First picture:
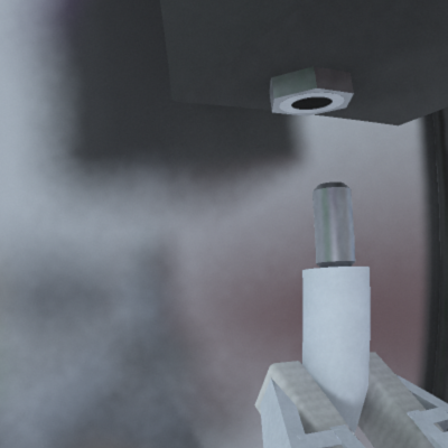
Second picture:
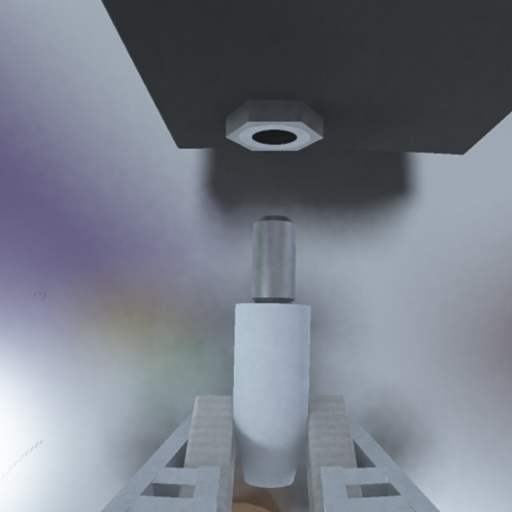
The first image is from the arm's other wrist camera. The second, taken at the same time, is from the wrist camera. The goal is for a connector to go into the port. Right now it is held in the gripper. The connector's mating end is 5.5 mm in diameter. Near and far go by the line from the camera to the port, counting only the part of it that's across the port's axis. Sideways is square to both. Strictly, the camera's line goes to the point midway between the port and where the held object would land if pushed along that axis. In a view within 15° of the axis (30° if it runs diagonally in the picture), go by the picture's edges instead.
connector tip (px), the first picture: (331, 184)
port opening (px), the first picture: (311, 103)
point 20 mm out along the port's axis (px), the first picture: (325, 249)
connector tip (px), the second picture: (275, 218)
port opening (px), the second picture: (274, 137)
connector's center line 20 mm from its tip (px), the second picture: (271, 377)
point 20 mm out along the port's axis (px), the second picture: (273, 284)
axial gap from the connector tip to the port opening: 11.7 mm
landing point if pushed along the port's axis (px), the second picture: (275, 131)
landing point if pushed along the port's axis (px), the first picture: (320, 98)

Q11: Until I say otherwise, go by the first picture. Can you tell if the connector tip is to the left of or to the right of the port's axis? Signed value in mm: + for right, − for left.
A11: 1.4

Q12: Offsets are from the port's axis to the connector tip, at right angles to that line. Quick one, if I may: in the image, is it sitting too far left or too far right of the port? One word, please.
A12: right

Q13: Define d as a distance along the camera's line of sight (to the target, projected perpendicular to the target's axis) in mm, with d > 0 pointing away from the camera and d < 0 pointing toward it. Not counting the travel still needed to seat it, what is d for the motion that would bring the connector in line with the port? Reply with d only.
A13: 1.5

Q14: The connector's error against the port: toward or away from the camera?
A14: Toward

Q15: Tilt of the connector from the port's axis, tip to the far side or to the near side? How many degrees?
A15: far side, 1 degree

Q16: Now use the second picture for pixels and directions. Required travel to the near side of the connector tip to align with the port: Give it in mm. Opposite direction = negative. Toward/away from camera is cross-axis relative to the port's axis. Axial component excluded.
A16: -2.1
